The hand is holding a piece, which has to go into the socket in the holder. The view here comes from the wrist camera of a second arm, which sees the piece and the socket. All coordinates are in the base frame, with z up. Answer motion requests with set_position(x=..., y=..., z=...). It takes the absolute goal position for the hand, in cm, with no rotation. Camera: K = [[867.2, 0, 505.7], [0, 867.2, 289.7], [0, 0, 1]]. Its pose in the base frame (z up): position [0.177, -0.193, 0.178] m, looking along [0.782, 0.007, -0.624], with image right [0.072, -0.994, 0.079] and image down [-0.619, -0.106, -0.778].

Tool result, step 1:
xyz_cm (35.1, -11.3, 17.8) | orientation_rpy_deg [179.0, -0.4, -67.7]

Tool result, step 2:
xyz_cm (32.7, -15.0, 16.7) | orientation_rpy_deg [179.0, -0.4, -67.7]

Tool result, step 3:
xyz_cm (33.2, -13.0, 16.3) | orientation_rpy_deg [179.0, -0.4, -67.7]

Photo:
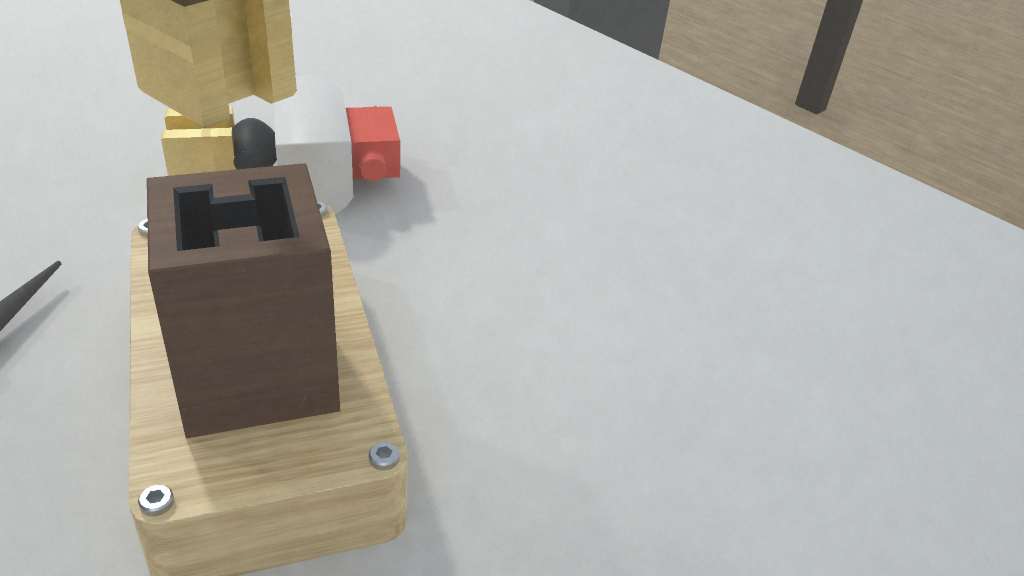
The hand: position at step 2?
(32.7, -15.0, 16.7)
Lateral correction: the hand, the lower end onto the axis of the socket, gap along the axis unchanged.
set_position(x=32.8, y=-13.2, z=16.3)
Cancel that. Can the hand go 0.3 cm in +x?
set_position(x=33.5, y=-13.0, z=16.3)
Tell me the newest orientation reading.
[179.0, -0.4, -67.7]
